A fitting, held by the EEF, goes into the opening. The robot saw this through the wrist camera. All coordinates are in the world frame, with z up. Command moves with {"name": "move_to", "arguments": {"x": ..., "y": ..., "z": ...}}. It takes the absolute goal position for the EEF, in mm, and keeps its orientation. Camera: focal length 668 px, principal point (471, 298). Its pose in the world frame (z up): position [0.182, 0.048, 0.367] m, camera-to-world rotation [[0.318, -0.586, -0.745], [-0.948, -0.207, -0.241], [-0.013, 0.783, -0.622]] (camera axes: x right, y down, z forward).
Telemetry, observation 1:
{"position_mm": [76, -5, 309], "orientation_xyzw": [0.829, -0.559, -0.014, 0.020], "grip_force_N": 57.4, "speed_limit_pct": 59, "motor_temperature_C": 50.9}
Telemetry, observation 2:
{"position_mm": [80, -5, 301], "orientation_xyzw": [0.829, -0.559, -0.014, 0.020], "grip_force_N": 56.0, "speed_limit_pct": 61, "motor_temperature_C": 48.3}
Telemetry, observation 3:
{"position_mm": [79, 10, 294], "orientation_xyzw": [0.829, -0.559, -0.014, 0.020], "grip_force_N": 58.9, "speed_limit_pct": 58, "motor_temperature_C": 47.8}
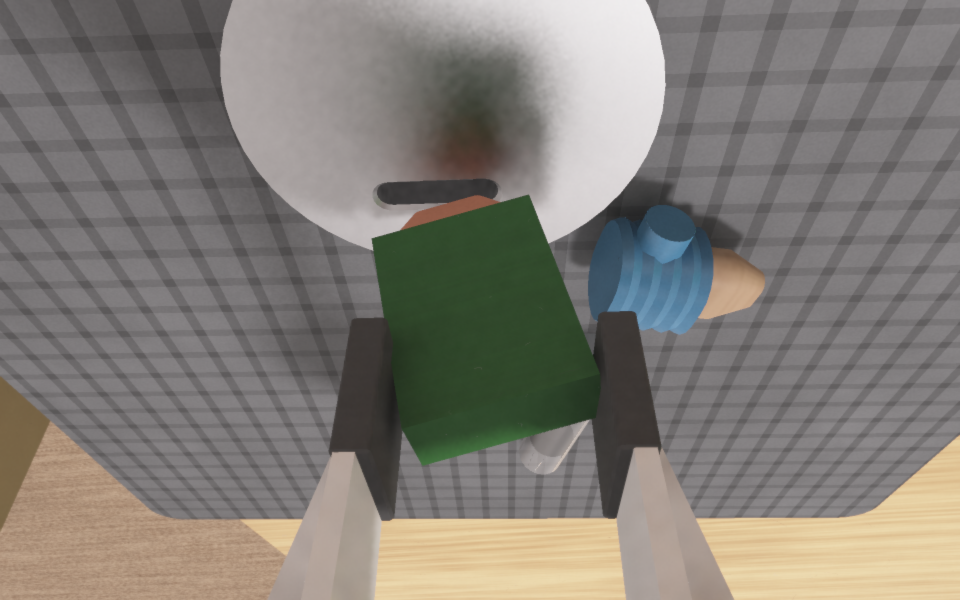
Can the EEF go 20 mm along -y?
{"name": "move_to", "arguments": {"x": 79, "y": -10, "z": 294}}
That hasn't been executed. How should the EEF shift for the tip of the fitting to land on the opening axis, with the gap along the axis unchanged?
{"name": "move_to", "arguments": {"x": 78, "y": 13, "z": 294}}
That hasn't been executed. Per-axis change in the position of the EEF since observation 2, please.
[-1, 15, -7]
